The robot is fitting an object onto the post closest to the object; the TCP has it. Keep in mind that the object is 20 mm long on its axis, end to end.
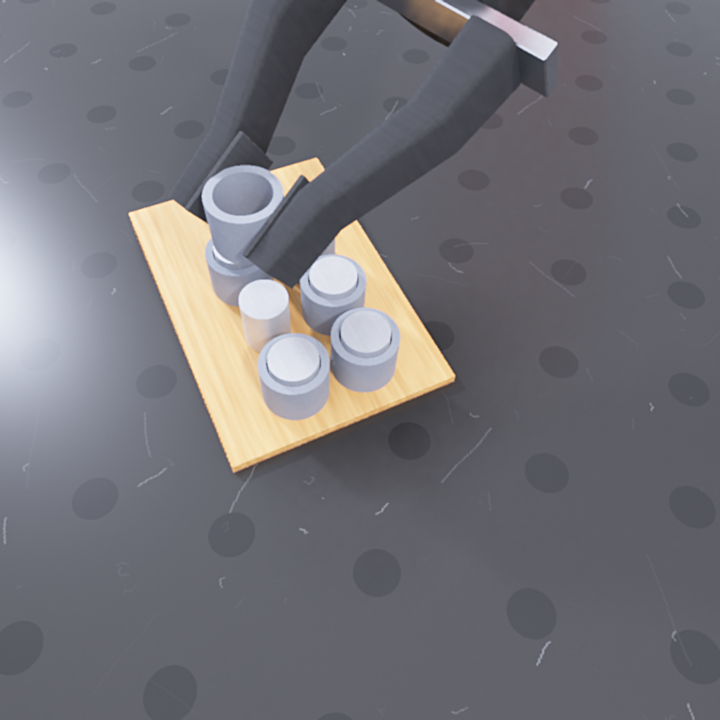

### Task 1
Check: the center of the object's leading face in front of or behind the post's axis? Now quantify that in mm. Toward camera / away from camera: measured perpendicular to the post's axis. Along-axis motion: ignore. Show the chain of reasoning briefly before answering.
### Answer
Leading end at (250, 236), post at (263, 299)
Gap along the axis ≈ 26.7 mm
Pushed straight on, it lands at (257, 285)
Its miss has a component of 14.6 px away from the viewer
Scale that way ≈ 2.13 px/mm
Offset = 14.6 / 2.13 = 6.9 mm
Answer: 6.9 mm behind
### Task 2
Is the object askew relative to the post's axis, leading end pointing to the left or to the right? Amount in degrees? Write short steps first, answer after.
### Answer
Leading end at (250, 236)
20 mm back along its center line: (243, 194)
If it were straight, that would be at (244, 194)
The difference has a component of 1.2 px to the left
At about 3.18 px/mm, that's 1.2 / 3.18 = 0.4 mm
Its rear end leans asin(0.4 / 20) = 1° that way, so its leading end points to the right
Answer: 1° right
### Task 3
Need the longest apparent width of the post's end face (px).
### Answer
49
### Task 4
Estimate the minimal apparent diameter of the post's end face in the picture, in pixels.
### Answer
39
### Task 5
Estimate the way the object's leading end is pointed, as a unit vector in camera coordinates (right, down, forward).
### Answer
[-0.02, 0.53, 0.85]
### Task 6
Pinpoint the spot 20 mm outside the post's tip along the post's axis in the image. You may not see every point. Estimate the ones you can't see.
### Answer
(258, 264)
